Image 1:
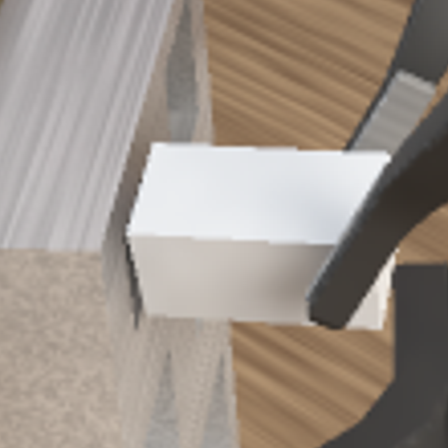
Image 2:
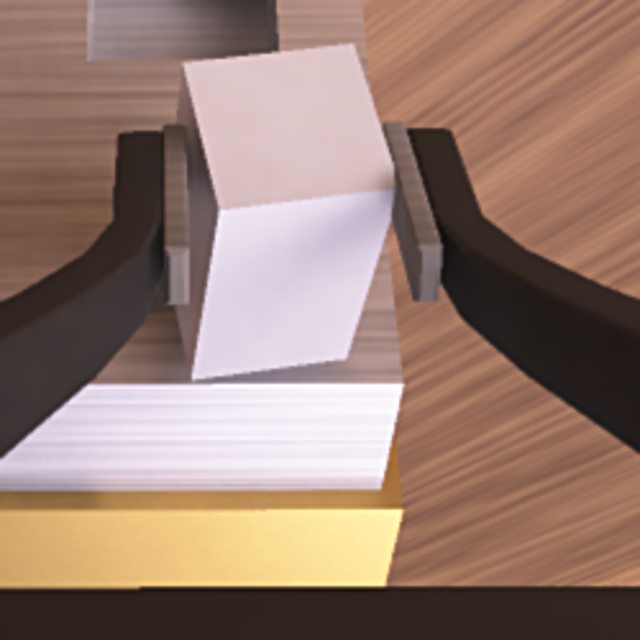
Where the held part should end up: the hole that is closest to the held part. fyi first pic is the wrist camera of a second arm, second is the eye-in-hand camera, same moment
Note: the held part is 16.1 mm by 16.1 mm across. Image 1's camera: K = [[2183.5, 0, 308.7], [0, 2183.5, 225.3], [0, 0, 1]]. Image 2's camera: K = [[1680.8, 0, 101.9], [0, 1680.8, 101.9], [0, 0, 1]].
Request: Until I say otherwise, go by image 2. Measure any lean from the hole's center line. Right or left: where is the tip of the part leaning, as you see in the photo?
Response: left
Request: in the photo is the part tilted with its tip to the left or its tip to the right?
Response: left
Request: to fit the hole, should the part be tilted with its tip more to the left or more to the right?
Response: right
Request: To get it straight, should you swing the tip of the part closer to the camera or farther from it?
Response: closer
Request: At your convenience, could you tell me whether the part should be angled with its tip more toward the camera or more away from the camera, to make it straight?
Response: Toward
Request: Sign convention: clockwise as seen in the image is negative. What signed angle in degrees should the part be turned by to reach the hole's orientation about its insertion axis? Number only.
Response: -10
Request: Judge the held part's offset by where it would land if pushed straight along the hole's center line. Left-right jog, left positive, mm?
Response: 7.0 mm
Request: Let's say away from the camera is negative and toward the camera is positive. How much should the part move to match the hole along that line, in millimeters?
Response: -8.2 mm
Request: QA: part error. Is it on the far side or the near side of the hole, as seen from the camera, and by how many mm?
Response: Near side, 8.2 mm
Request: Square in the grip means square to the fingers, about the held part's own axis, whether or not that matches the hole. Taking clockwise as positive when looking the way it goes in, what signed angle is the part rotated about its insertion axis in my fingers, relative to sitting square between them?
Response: -10°
